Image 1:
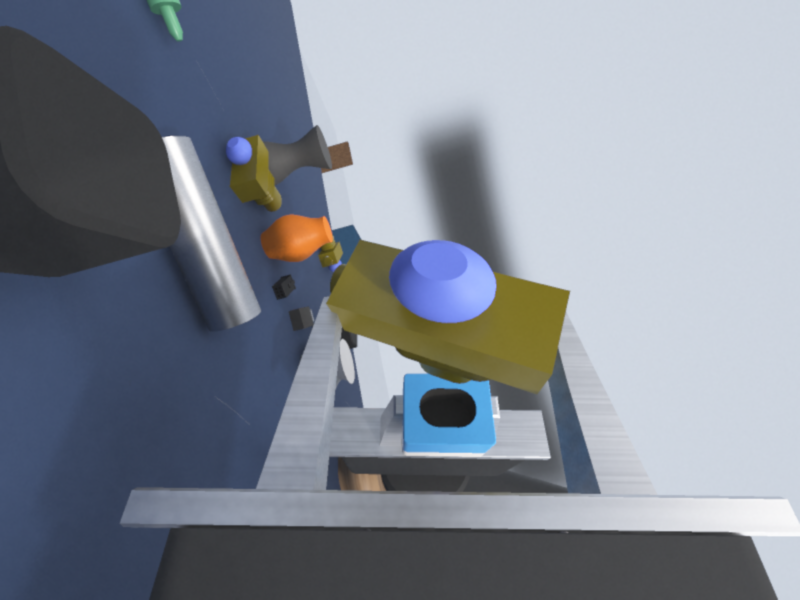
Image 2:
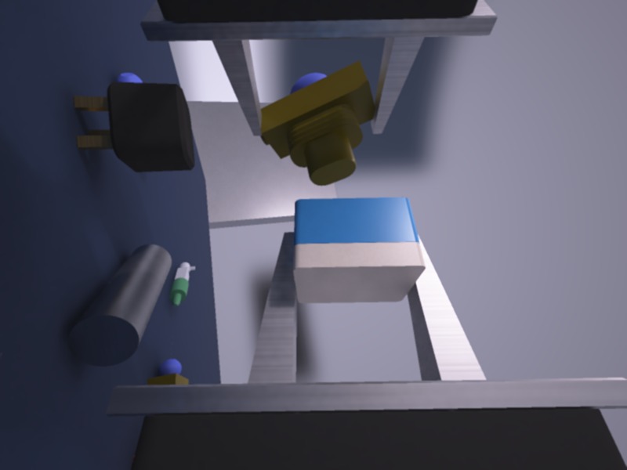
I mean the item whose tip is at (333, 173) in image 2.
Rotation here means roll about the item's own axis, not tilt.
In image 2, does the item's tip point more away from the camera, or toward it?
toward

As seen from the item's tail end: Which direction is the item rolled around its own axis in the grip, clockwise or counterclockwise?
clockwise

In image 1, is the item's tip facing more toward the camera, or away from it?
away
